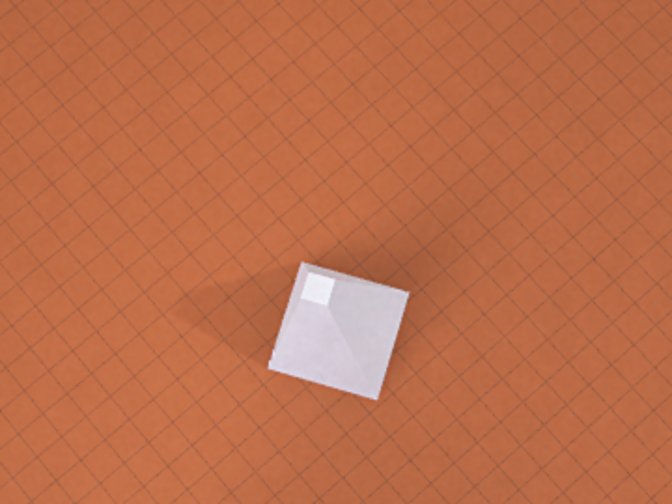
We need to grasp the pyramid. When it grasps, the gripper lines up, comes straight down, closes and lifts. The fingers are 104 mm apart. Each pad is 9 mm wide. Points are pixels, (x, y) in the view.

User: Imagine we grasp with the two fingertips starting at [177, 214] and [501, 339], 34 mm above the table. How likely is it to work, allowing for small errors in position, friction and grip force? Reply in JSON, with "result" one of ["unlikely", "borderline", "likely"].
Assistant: {"result": "likely"}
